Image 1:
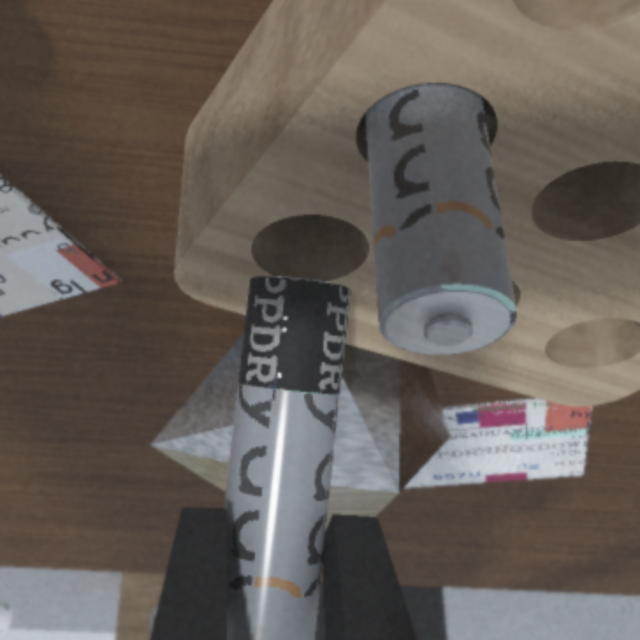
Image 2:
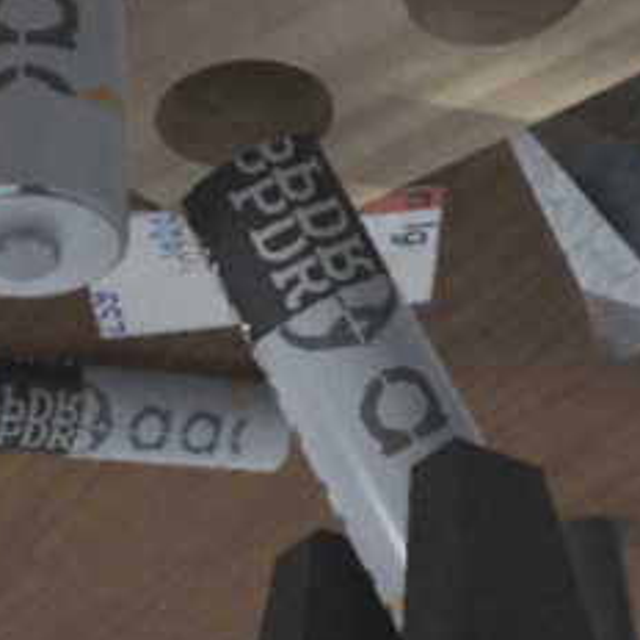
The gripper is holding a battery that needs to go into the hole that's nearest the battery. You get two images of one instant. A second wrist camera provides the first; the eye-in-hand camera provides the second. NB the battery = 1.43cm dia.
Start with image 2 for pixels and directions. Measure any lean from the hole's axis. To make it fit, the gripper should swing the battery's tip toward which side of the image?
Right
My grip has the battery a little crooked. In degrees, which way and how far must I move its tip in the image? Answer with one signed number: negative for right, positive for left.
-22.3°
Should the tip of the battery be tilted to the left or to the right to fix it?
The tip should be tilted to the right.
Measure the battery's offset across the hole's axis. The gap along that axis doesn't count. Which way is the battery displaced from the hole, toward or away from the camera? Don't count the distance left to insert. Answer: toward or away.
away
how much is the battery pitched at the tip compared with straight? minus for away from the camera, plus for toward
+19.3°
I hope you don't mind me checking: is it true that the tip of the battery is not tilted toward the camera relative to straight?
No
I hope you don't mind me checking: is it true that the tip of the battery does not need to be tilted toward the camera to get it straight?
Yes
